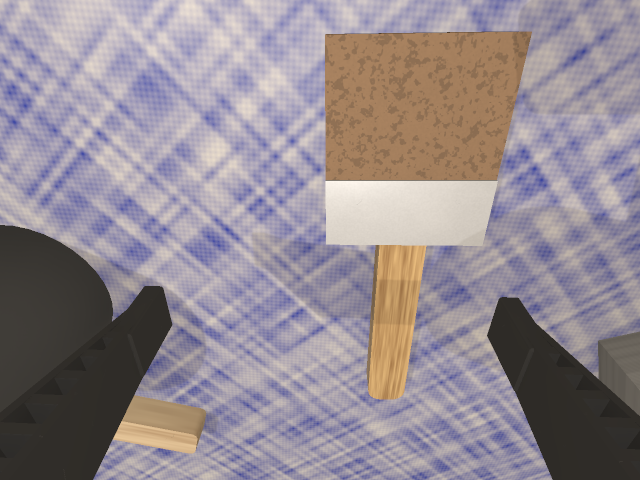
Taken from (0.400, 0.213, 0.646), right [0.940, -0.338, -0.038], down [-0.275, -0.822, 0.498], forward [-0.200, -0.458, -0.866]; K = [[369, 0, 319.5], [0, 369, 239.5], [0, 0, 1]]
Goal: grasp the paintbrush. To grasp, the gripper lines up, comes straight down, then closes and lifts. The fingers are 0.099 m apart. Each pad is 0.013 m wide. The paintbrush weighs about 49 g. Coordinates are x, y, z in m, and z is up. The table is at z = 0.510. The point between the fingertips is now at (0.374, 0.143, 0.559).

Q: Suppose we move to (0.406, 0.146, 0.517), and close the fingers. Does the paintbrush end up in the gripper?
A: Yes.

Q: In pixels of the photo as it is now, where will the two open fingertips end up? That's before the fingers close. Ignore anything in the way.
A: (276, 209) and (536, 216)

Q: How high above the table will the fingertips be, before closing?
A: 0.007 m
